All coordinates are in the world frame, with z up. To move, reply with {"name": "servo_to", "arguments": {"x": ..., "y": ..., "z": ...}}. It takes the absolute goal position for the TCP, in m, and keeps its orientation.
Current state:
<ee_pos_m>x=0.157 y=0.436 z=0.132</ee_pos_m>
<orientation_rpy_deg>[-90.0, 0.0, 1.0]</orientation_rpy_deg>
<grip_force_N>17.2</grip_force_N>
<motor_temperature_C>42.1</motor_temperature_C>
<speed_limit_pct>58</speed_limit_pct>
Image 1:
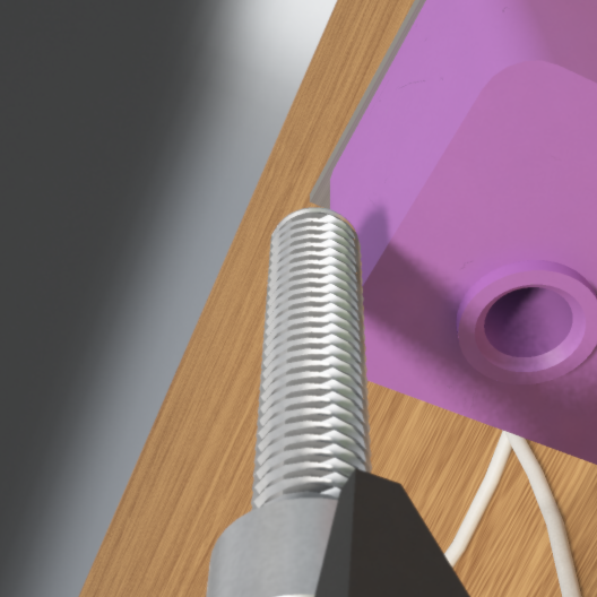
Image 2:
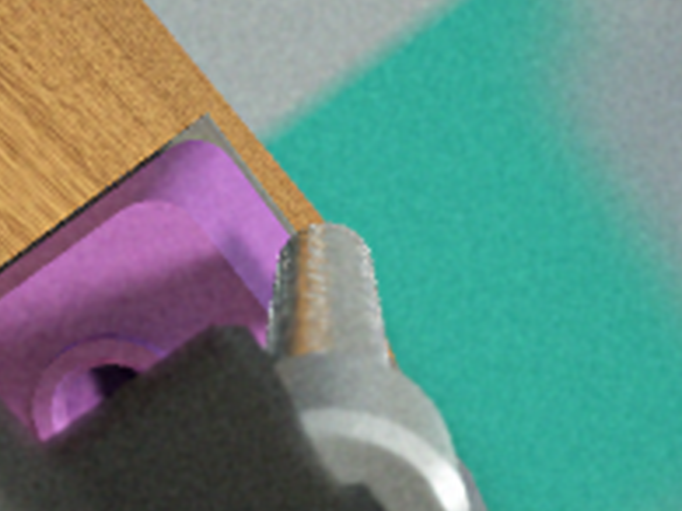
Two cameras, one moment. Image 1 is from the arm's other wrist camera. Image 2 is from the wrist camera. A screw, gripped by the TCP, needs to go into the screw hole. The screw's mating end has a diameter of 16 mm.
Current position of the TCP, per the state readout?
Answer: x=0.157 y=0.436 z=0.132
